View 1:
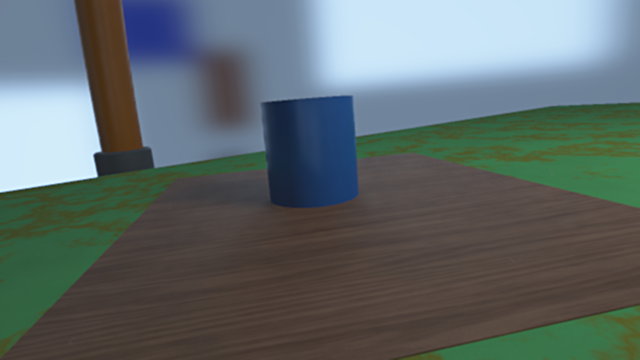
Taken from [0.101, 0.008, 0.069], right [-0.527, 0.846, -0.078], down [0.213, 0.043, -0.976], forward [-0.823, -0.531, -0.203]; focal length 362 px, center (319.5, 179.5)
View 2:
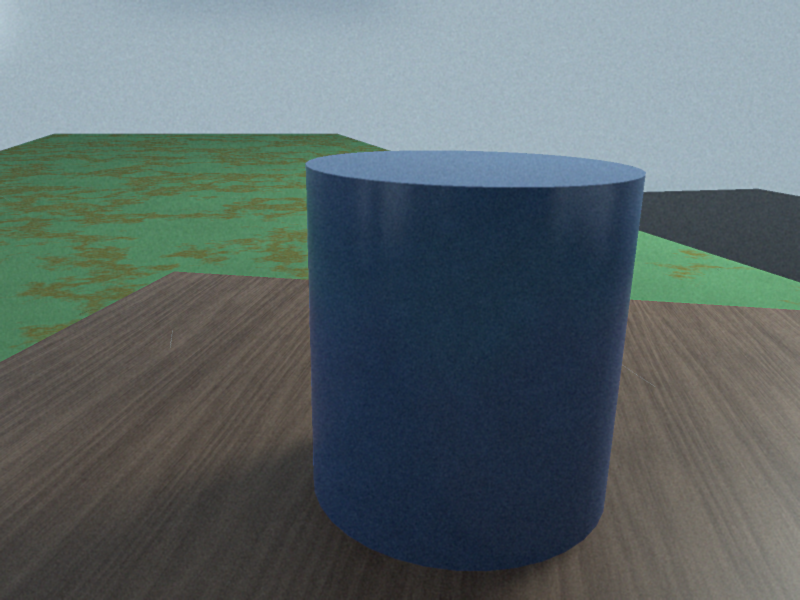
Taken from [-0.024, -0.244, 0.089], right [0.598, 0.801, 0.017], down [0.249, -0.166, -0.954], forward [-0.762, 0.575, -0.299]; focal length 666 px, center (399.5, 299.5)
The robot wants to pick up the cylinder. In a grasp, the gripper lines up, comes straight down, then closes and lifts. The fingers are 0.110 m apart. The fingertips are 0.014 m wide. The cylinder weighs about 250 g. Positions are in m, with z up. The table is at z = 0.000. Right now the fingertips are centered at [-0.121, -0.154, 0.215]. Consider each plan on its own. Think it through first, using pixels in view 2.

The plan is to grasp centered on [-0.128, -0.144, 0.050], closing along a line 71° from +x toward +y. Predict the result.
Open fingertips: [220, 292] and [678, 260]
Their height above the table: 0.050 m
Way in: clear.
The fingers overlap it by 0.024 m from their tips.
Width at the pads: 0.068 m
Once gripped, the pads press on it head-on.
Weight: about 250 g
Center of mass: [463, 330], 0.000 m horizontally from the middle of where it's gripped
The pads can hold that.
Answer: It's held firmly, and lifts cleanly.

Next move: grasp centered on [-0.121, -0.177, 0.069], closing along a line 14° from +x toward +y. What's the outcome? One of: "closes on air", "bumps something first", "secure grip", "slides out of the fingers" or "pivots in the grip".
Open fingertips: [192, 180] and [694, 260]
Their height above the table: 0.069 m
Way in: clear.
The fingers overlap it by 0.006 m from their tips.
They meet a corner or a slope.
That's too steep for friction to hold.
Answer: slides out of the fingers

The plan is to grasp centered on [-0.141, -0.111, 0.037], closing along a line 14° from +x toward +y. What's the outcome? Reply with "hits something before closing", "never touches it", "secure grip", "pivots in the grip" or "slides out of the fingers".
Open fingertips: [377, 259] and [749, 341]
Their height above the table: 0.037 m
Way in: clear.
The fingers overlap it by 0.037 m from their tips.
They meet a corner or a slope.
That's too steep for friction to hold.
Answer: slides out of the fingers
